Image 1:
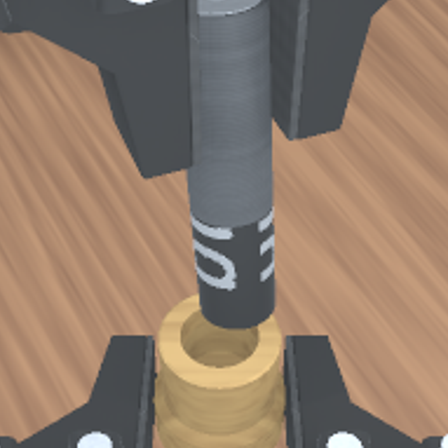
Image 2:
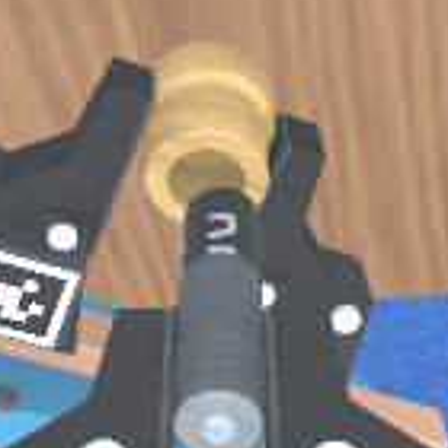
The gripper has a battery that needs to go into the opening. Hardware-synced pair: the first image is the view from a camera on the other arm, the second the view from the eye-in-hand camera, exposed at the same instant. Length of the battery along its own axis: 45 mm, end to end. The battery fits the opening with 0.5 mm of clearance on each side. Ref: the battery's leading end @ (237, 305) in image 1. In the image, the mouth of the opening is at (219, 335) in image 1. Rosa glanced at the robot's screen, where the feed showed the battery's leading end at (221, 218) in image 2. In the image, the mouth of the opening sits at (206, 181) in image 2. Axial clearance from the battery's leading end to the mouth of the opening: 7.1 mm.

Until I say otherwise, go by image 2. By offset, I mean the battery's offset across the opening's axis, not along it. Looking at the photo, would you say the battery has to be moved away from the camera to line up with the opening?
No
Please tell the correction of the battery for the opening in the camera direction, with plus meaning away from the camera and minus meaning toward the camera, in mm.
-1 mm
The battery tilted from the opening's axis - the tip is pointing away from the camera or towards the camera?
Away
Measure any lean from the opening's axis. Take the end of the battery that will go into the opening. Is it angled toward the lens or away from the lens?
Away from the lens
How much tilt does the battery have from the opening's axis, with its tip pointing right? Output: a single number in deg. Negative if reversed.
1
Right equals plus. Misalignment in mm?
2 mm
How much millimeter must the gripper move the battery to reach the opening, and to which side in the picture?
2 mm to the left
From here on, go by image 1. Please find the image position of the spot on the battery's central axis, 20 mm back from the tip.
(230, 186)
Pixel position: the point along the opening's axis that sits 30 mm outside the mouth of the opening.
(219, 179)
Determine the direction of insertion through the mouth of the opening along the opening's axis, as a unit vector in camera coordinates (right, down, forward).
[0.00, 0.67, 0.74]
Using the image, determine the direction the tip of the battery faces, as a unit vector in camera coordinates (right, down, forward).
[0.06, 0.76, 0.65]
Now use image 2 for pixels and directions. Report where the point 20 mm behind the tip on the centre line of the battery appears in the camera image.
(220, 298)
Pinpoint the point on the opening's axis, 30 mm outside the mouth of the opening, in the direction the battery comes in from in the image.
(203, 326)
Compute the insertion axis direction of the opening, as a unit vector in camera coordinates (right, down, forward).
[0.02, -0.64, 0.77]
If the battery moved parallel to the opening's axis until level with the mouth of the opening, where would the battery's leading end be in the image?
(221, 187)
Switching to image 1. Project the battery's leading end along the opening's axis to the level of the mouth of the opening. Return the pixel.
(236, 336)
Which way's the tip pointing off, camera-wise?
Toward the camera.
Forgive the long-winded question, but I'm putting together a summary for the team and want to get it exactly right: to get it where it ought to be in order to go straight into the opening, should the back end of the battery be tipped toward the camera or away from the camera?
Toward
